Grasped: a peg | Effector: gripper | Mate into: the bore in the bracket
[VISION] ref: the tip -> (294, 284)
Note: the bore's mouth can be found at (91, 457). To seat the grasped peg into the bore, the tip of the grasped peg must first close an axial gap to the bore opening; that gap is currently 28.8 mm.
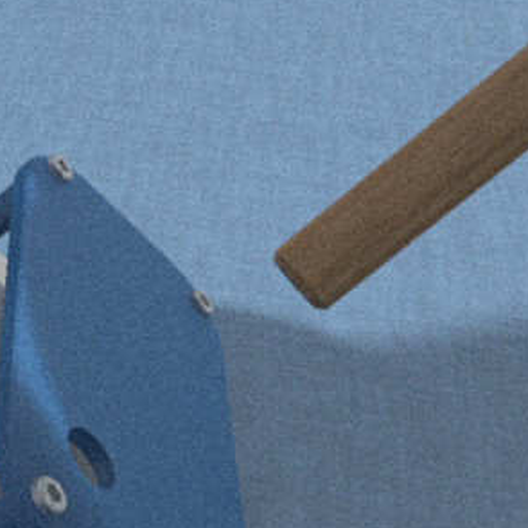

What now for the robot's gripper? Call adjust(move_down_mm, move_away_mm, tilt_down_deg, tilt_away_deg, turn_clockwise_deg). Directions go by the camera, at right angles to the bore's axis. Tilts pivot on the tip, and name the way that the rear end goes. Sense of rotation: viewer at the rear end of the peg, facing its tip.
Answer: adjust(4.1, 0.0, 7, -19, 0)

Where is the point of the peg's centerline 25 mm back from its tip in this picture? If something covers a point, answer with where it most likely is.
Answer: (513, 108)

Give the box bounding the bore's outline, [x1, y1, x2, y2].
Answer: [67, 426, 114, 489]
